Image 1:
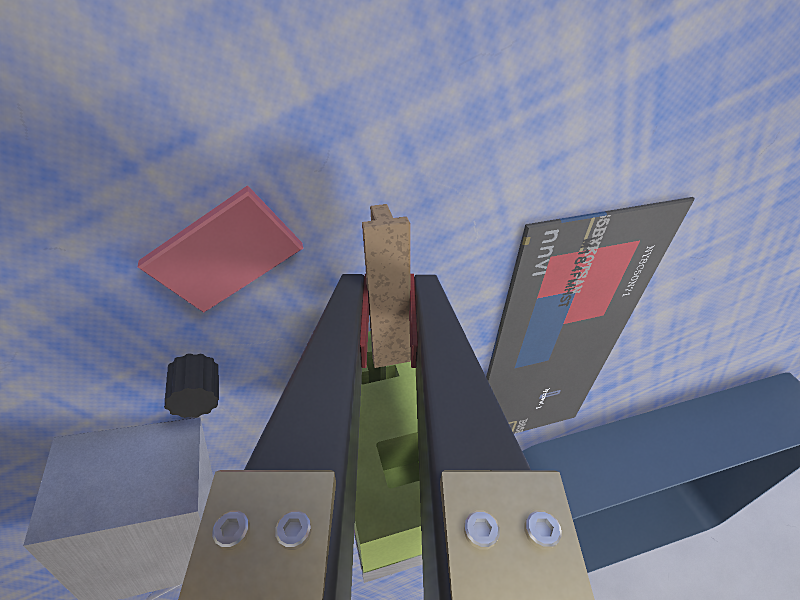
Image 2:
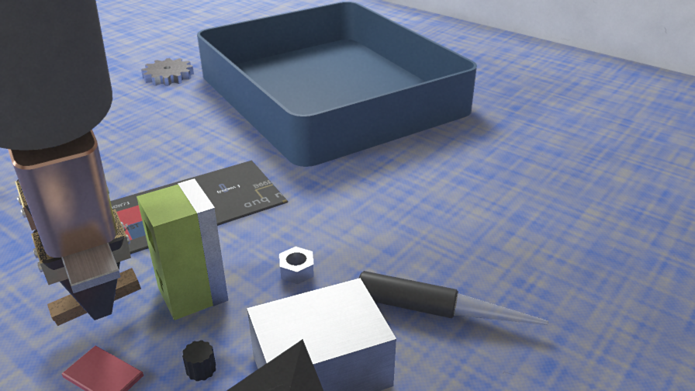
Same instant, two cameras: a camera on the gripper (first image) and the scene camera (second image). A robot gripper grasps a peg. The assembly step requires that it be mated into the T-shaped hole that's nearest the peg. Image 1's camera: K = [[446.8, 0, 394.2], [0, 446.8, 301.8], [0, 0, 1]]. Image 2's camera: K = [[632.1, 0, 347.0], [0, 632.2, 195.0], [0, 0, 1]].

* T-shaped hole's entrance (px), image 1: (376, 365)
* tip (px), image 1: (389, 352)
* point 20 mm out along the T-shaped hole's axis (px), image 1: (375, 322)
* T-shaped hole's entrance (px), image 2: (160, 282)
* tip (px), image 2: (137, 280)
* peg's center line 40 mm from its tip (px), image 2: (62, 312)
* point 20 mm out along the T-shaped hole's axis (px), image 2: (123, 295)
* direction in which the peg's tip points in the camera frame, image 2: [0.85, -0.38, 0.36]
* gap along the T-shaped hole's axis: 10.9 mm
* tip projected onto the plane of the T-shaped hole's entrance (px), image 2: (157, 273)
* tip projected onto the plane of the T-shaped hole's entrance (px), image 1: (389, 375)
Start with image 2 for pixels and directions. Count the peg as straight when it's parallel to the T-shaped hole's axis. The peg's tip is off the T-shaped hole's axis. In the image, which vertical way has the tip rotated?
Up
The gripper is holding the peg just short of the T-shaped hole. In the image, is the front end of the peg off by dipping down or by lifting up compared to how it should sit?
up
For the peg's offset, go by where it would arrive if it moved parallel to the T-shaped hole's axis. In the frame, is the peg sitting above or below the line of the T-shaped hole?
Above
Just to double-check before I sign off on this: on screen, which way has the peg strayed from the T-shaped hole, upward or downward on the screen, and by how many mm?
Upward, 5.4 mm
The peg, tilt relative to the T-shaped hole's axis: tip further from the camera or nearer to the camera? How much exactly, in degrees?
nearer, 3.4 degrees
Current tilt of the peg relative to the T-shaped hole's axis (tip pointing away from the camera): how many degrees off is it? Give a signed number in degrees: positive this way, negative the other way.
-3.4
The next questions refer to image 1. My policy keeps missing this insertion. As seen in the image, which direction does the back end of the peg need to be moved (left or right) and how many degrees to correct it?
Right, 2.0 degrees
